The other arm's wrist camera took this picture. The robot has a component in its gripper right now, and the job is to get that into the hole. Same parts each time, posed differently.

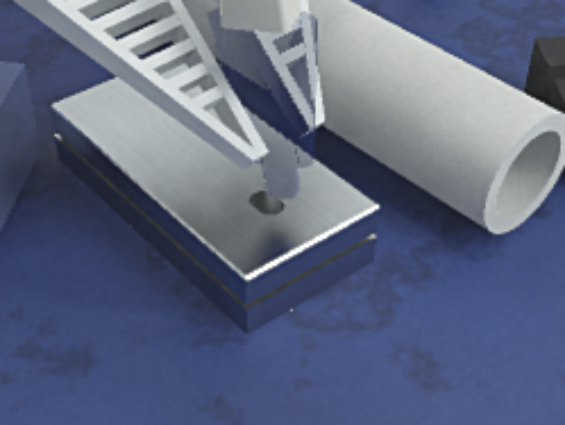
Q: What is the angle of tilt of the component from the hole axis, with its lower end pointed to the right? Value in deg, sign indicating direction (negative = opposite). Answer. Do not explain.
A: 6.3
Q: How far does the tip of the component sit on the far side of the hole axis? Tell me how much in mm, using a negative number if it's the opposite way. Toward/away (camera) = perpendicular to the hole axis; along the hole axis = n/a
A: -4
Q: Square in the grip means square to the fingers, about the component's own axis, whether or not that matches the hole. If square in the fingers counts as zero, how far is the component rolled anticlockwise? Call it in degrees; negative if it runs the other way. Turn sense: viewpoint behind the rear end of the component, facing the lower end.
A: 31.3
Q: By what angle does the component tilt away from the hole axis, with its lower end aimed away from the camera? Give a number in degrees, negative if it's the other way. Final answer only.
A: 0.3

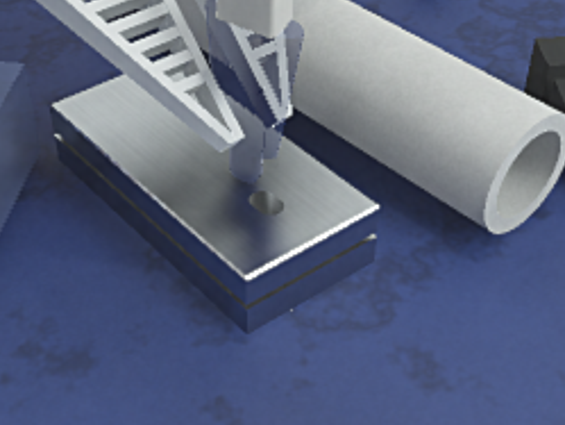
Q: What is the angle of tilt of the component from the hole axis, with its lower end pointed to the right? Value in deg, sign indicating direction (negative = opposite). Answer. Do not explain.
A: -3.3
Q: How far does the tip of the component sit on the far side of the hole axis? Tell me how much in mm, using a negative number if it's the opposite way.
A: 8
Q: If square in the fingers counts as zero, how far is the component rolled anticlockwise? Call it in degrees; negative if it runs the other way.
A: 22.8
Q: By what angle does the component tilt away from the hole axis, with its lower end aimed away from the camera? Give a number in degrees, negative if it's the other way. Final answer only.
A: 4.5

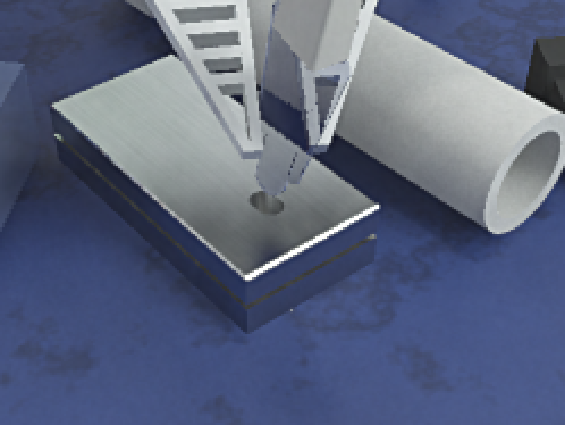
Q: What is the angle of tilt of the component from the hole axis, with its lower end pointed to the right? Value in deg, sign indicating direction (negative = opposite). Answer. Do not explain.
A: -10.2
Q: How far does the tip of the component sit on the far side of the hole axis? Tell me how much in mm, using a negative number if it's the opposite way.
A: -4
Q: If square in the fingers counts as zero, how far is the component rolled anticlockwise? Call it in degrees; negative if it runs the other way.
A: 25.5
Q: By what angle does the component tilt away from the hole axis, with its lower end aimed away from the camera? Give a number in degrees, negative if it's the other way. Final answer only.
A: 12.9

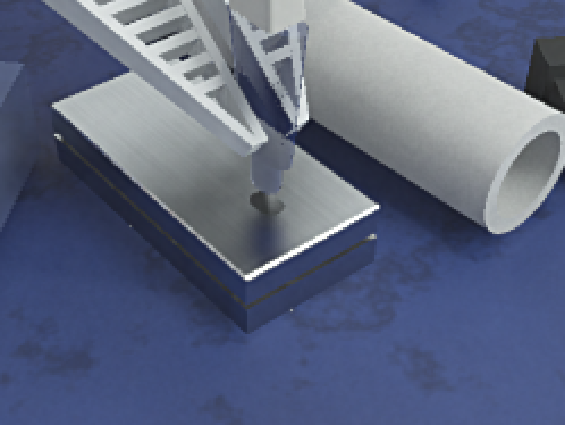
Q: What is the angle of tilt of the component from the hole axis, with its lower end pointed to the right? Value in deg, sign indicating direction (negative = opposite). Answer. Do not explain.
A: 0.0
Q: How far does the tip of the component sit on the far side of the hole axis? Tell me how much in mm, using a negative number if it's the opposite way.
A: 0
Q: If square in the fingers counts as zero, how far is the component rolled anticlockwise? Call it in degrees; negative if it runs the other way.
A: 0.0
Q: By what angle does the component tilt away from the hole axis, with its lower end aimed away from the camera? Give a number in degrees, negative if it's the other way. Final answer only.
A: 0.0

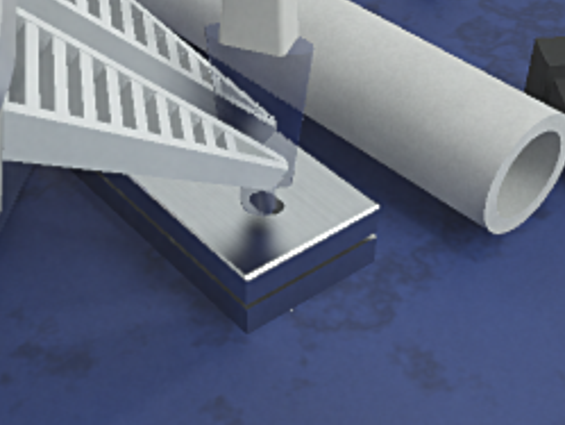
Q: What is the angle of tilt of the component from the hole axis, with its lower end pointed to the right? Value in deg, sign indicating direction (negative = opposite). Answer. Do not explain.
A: -0.6
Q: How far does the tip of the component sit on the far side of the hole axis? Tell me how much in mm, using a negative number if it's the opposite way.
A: -4
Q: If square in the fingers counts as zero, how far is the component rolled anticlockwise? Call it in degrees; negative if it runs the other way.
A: -30.5
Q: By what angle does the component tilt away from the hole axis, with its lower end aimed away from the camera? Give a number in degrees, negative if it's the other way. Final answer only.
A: 0.1

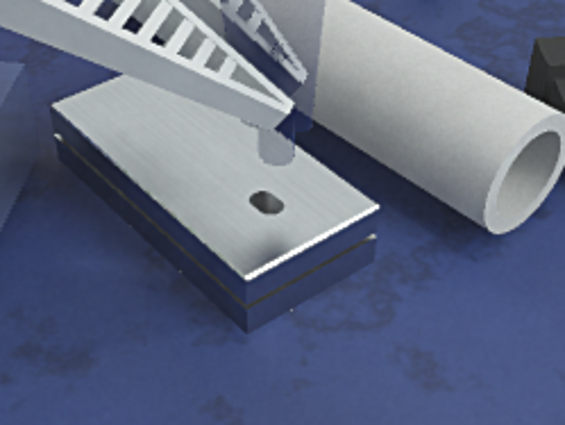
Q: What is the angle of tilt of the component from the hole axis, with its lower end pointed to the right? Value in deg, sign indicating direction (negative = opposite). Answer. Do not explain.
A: 2.0
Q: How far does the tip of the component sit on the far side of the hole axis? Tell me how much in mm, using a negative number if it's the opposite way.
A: 0
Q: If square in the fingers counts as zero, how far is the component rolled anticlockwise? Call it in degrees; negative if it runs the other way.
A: 0.0
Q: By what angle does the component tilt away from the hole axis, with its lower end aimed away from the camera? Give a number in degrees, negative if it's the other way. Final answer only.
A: -2.5

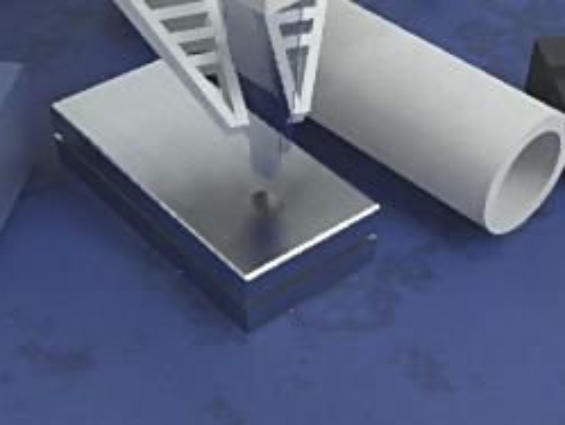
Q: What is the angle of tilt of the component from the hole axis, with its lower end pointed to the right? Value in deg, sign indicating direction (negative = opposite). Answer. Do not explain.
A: 1.3
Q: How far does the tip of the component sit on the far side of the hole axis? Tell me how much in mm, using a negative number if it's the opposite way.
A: 2
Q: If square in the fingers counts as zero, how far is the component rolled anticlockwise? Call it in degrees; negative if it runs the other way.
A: 21.9
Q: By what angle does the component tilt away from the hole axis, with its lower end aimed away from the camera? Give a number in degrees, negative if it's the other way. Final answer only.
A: -0.3
